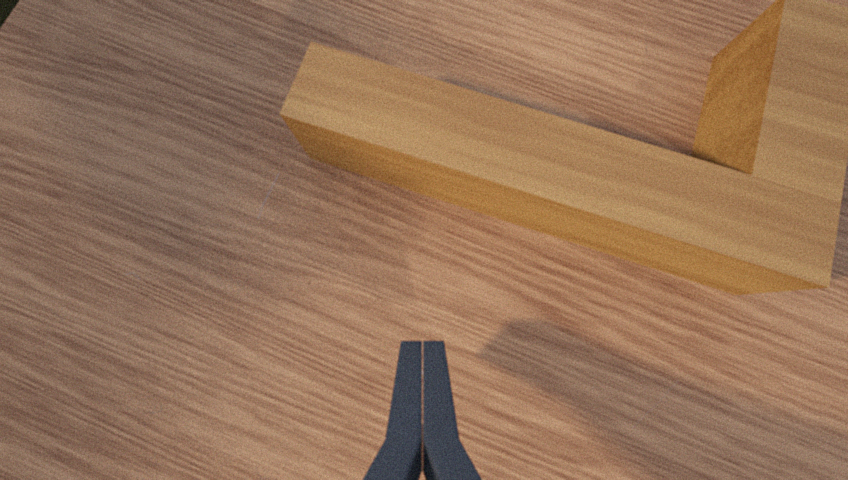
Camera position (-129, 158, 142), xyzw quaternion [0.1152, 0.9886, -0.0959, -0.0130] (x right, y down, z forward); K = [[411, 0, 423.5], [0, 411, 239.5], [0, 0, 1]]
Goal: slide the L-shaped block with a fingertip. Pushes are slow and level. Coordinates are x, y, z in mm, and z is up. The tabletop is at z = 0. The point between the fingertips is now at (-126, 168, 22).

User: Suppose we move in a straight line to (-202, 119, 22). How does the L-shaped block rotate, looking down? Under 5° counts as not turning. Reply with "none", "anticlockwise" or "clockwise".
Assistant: none
